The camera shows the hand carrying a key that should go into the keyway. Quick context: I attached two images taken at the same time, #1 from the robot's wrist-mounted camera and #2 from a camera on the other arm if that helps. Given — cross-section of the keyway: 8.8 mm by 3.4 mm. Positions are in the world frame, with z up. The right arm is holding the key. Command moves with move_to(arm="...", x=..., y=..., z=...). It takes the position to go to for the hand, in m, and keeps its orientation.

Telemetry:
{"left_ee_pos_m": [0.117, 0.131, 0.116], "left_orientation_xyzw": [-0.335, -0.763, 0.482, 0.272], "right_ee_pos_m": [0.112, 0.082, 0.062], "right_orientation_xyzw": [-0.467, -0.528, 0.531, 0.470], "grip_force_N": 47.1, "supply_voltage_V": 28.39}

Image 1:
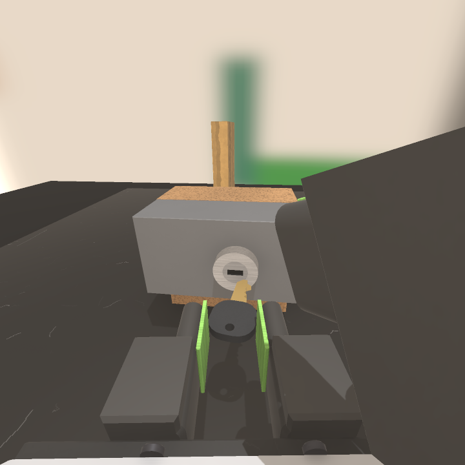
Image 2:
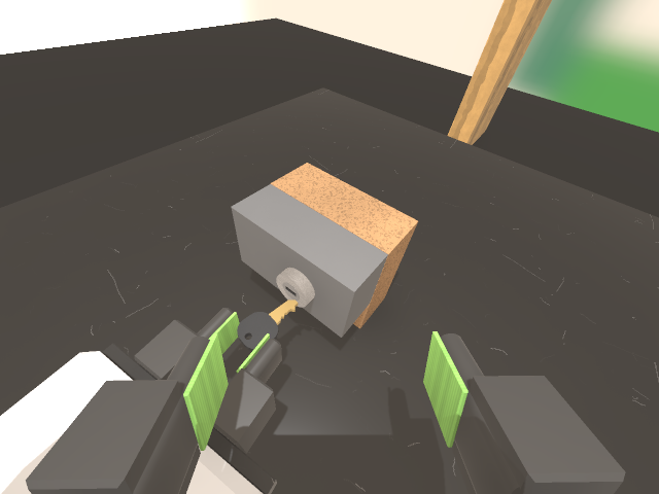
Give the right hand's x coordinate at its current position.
0.112
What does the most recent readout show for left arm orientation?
[-0.335, -0.763, 0.482, 0.272]
